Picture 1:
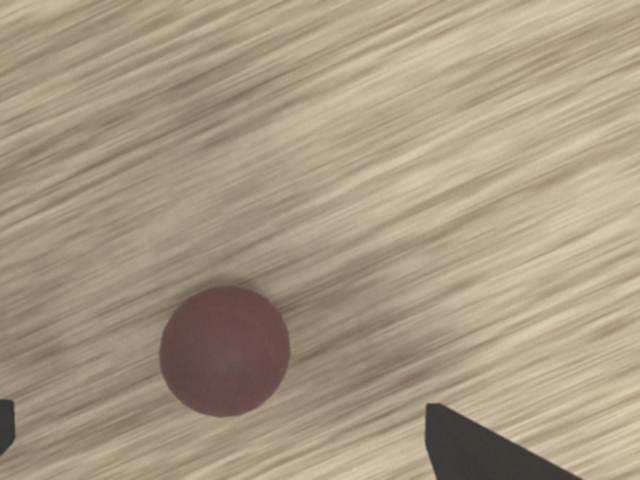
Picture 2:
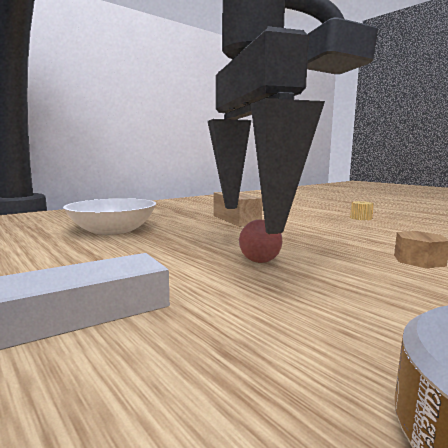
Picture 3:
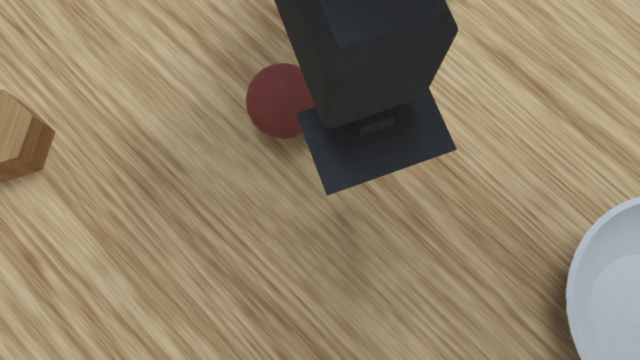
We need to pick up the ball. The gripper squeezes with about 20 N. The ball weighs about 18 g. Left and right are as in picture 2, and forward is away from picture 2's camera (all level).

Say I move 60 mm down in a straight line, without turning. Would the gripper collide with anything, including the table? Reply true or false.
true
